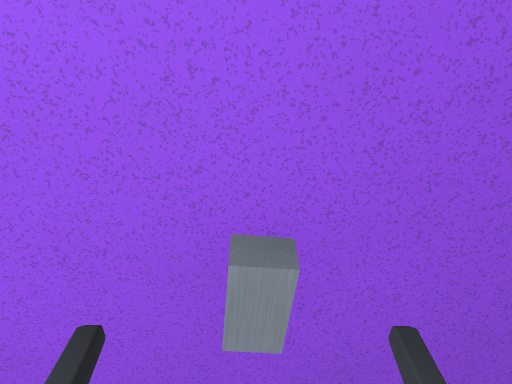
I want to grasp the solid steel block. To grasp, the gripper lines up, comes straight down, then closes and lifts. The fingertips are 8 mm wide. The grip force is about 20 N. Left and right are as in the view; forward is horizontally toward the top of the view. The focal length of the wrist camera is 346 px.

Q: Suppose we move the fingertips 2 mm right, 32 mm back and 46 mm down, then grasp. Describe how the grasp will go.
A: It's held firmly, and lifts cleanly.

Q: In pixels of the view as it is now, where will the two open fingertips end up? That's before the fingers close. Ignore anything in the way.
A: (161, 290) and (348, 291)
